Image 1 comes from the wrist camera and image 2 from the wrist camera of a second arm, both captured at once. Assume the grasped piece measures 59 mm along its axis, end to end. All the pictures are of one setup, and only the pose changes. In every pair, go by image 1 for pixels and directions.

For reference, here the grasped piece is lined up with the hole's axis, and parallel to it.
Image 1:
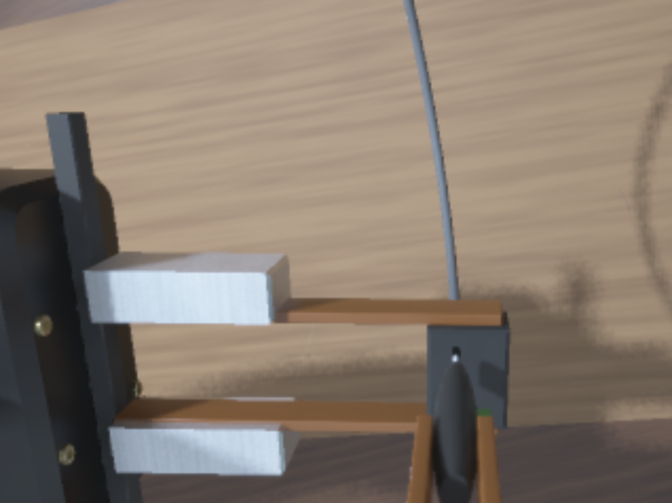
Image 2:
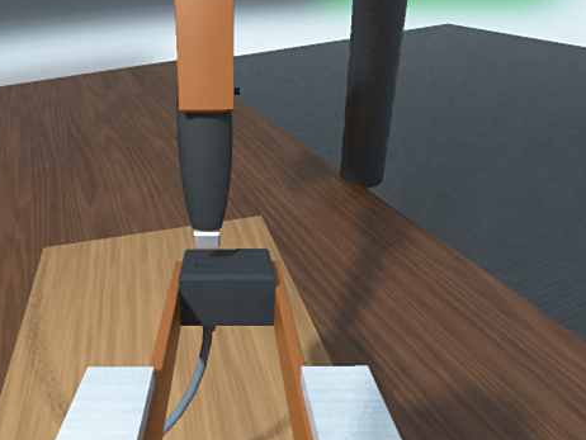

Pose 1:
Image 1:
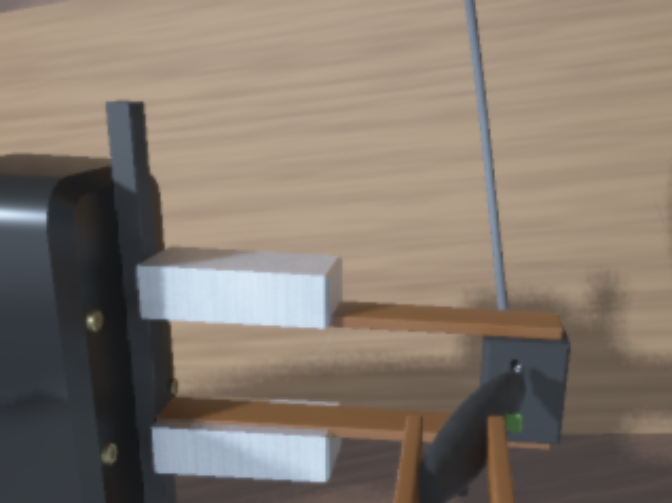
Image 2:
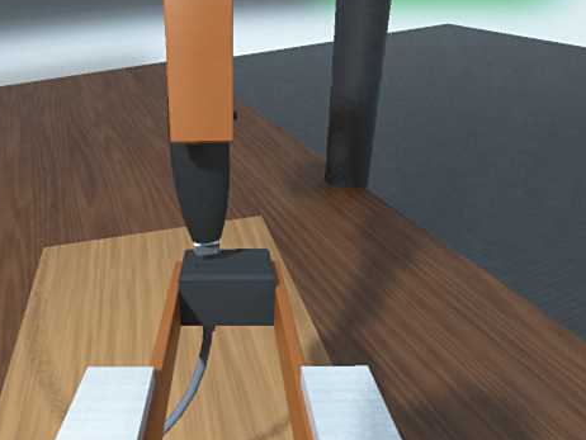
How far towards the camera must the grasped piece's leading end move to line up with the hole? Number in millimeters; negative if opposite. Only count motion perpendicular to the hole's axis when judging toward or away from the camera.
0.4
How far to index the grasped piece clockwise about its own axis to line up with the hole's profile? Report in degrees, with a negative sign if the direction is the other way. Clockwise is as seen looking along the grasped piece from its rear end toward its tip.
8
